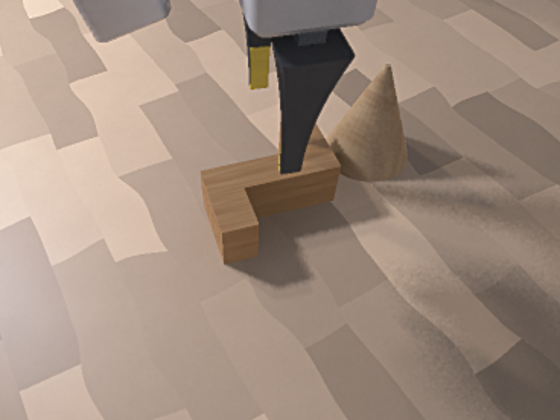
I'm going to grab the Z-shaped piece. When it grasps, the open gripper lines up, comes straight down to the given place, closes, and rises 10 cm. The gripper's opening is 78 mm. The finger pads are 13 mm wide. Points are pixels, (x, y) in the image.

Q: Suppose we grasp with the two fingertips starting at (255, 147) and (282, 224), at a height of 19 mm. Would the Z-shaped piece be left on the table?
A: No
